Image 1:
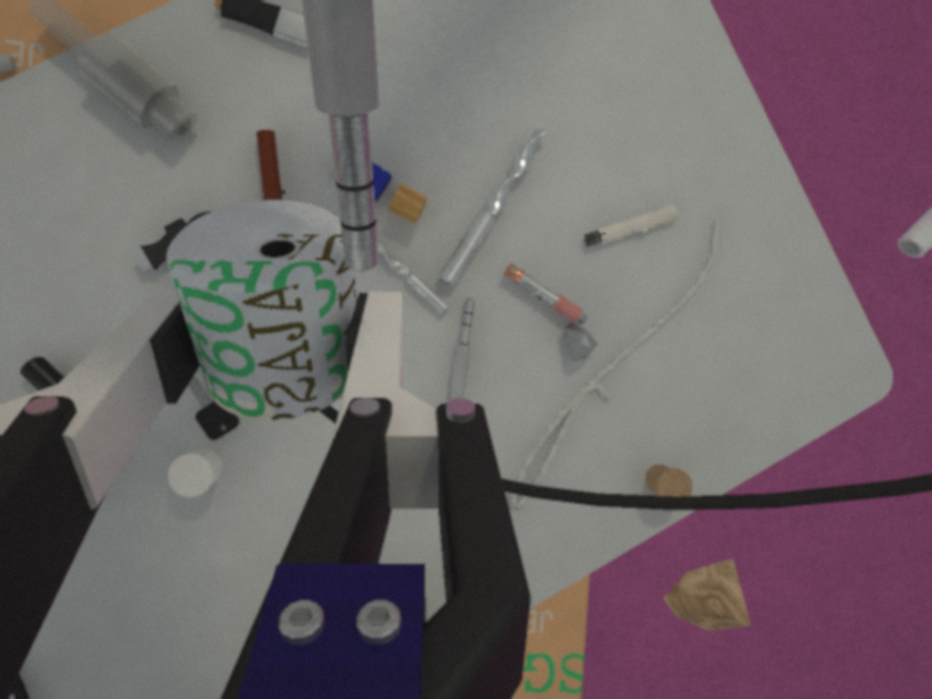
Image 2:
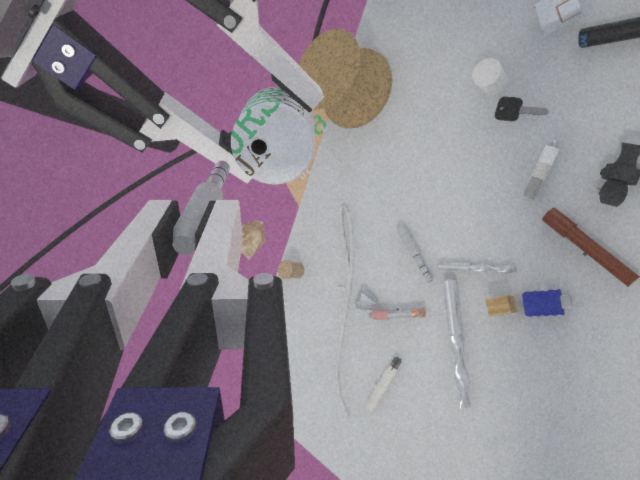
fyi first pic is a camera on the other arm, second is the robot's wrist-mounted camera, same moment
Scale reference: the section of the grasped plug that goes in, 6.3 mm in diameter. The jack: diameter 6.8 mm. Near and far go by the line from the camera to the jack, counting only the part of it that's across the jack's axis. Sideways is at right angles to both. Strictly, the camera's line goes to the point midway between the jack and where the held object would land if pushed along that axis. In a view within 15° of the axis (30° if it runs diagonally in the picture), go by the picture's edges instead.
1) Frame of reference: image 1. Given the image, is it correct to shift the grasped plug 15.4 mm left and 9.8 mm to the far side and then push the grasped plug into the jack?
Yes. It's already straight, so go ahead.

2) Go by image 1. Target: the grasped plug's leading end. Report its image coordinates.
[362, 265]

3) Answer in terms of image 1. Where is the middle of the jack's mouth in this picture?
[277, 248]

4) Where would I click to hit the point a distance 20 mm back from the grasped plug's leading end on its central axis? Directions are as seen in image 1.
[353, 164]

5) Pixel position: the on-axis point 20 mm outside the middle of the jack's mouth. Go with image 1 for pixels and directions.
[259, 149]

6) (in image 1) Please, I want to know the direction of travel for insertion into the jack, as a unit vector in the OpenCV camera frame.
[-0.02, 0.77, 0.63]

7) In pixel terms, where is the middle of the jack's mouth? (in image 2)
[259, 147]

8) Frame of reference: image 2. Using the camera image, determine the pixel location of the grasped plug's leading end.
[222, 166]

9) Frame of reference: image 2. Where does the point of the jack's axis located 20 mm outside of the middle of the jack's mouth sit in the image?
[253, 163]

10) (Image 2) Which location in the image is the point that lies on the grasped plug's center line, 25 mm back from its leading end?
[211, 189]

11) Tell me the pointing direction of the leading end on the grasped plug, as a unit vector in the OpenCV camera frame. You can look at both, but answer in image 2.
[-0.02, -0.49, 0.87]

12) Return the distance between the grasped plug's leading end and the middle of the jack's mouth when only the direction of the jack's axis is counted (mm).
0.1 mm

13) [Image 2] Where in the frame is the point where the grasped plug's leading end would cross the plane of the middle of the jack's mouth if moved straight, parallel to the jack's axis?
[222, 166]

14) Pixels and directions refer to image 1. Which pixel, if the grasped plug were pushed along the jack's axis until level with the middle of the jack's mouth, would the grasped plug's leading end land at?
[362, 266]
